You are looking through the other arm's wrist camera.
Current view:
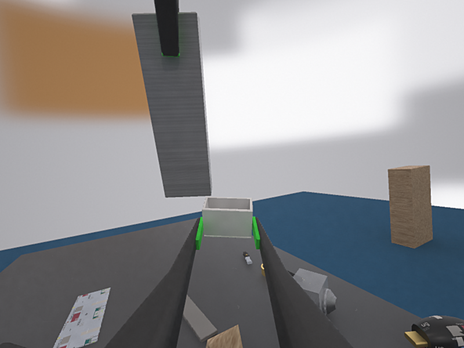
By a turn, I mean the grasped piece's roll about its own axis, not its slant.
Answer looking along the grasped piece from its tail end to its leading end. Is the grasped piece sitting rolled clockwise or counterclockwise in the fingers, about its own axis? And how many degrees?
clockwise, 9°
